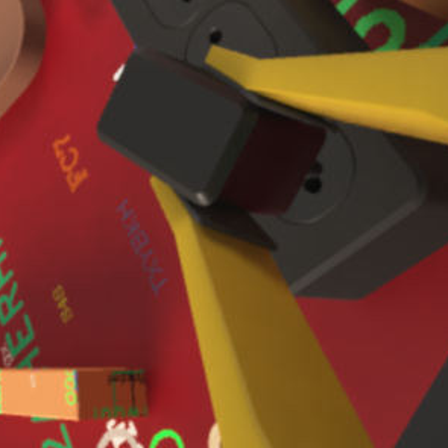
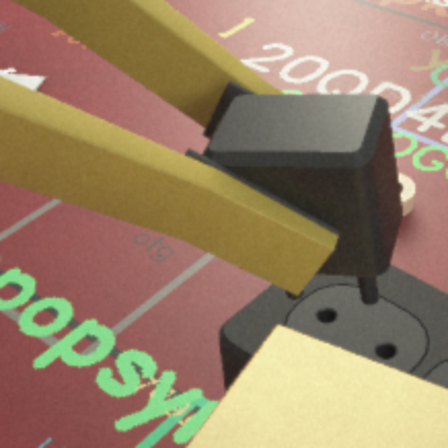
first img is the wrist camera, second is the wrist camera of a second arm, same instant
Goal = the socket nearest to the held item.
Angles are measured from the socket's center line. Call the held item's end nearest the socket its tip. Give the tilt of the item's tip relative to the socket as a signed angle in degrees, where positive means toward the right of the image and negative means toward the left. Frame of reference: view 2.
+9°
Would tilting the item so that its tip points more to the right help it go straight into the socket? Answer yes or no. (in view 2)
no
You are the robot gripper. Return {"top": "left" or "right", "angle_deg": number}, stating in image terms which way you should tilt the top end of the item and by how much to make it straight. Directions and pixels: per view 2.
{"top": "right", "angle_deg": 9}
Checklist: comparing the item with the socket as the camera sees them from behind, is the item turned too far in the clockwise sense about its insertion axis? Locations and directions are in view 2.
No
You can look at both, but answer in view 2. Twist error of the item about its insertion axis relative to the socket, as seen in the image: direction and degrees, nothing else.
counterclockwise 26°
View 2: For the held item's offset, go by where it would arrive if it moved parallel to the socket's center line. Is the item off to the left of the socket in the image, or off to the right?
It's off to the left.
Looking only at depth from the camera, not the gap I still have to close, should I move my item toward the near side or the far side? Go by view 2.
Toward the far side.
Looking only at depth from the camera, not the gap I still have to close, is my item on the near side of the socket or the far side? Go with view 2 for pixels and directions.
It's on the near side.
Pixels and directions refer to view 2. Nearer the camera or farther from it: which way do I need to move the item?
Farther from it.
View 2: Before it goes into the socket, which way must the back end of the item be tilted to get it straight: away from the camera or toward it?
The back end must be tilted 2° away from the camera.
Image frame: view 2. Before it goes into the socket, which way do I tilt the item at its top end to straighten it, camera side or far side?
Far side
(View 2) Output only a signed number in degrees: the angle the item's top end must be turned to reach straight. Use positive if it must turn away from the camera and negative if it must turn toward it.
2
